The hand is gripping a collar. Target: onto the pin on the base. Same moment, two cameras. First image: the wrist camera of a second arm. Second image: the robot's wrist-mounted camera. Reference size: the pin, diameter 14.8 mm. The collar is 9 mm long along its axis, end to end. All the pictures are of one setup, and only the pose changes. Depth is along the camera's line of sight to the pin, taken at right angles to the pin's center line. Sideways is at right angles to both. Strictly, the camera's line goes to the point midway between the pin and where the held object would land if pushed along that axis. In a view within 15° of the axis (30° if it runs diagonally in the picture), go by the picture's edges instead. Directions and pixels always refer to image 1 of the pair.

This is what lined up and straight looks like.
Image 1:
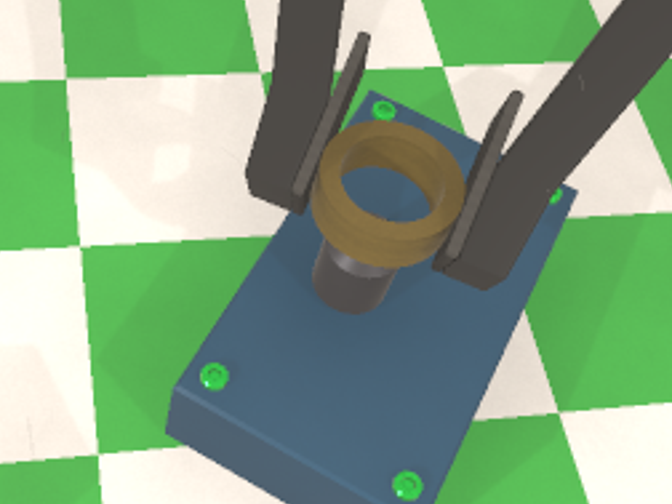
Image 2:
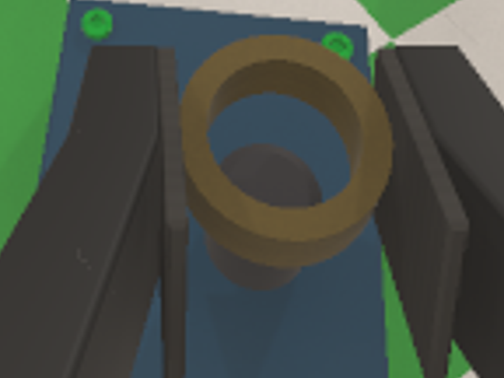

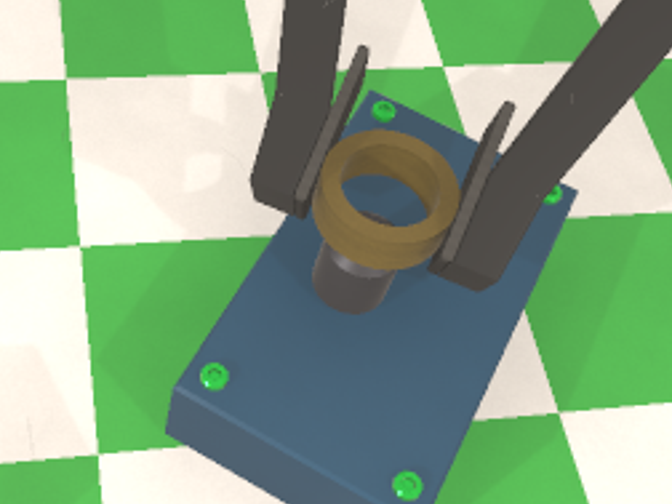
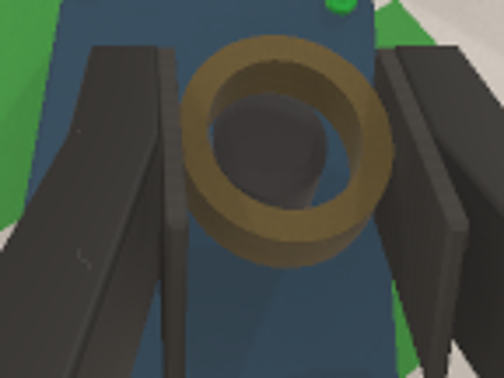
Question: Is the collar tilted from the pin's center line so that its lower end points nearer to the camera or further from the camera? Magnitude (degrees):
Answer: 0°

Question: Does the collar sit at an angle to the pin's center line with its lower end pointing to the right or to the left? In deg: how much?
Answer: 1° right

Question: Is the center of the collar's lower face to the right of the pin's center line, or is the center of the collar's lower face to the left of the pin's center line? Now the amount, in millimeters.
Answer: 0 mm

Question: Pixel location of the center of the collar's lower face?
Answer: (378, 213)

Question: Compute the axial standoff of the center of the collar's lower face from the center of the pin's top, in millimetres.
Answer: 2

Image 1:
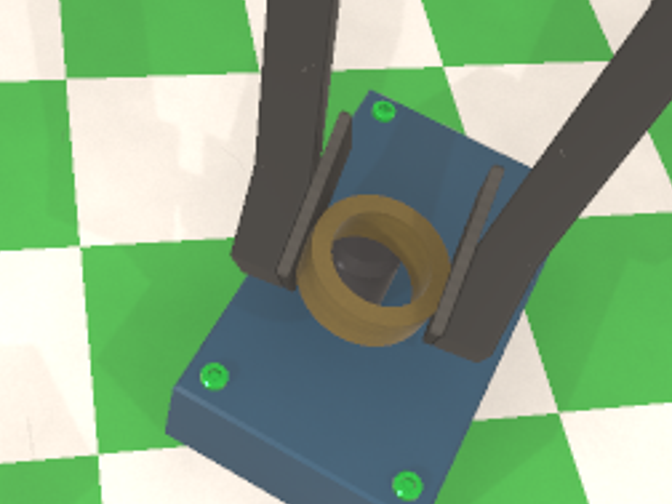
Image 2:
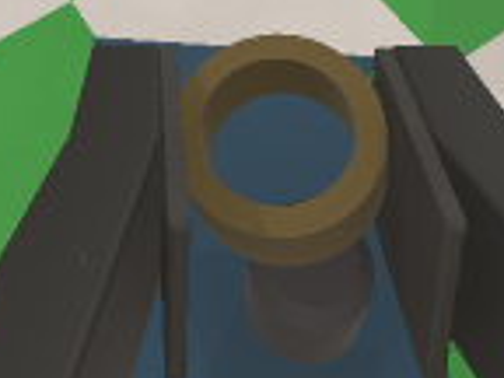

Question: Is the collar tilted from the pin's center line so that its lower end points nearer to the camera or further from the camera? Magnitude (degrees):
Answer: 1° further

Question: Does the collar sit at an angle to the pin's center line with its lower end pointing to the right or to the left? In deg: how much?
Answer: 8° left

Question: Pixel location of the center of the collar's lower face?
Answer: (363, 281)

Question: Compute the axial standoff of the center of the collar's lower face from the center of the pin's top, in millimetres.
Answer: 2

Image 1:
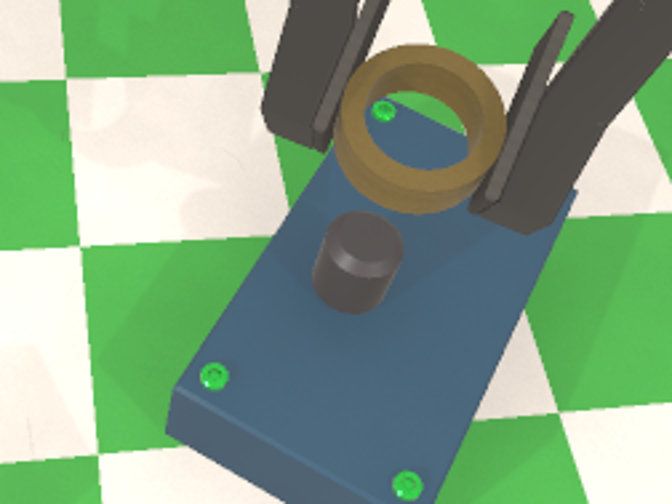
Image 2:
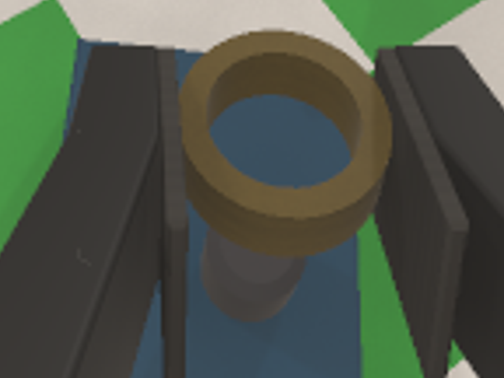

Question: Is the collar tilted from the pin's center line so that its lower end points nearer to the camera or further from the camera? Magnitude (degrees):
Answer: 12° further

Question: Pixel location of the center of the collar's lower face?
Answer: (411, 142)

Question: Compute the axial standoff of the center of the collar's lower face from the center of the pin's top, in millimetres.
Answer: 31

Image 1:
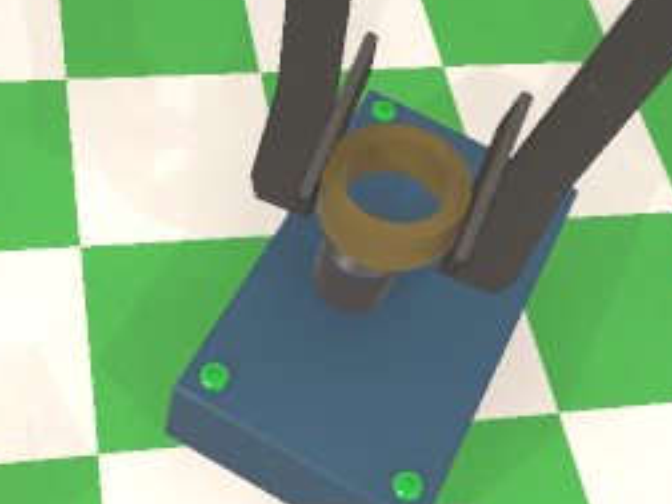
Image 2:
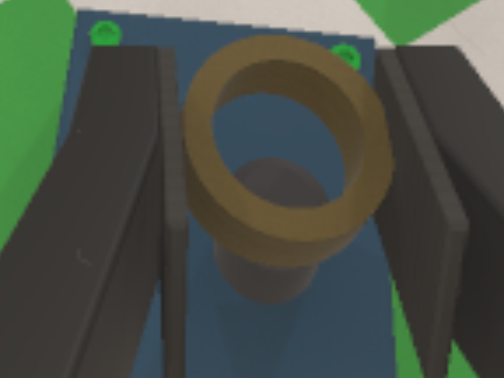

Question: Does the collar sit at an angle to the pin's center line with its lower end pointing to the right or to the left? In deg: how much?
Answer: 6° right

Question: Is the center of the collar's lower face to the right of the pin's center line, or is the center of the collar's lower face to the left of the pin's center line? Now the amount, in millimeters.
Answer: 2 mm right

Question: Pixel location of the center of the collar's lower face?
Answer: (389, 212)

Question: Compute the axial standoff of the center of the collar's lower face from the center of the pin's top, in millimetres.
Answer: 11

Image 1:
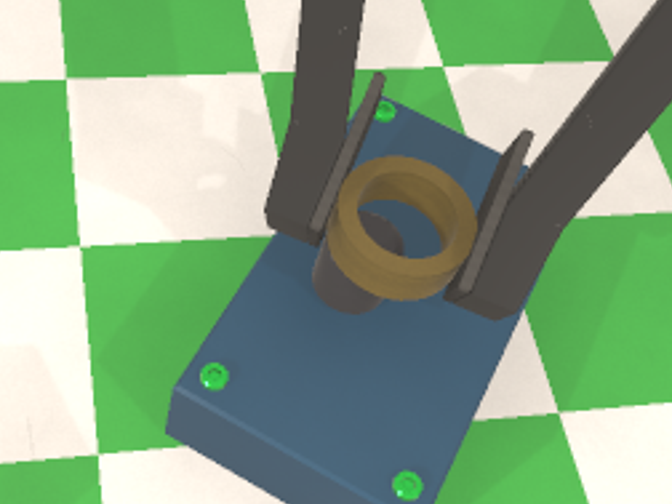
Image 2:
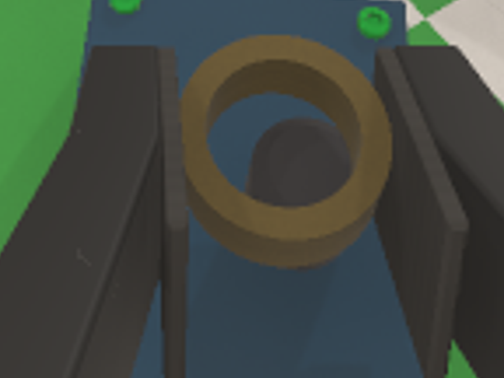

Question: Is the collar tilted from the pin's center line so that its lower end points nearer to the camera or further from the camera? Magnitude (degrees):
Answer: 0°

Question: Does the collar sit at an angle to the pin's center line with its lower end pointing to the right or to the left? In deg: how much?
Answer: 2° left

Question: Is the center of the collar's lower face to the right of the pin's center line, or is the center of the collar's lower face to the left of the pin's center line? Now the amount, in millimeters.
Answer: 4 mm right

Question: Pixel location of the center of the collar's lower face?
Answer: (393, 240)

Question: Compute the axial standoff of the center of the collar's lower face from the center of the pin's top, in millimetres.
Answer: 2
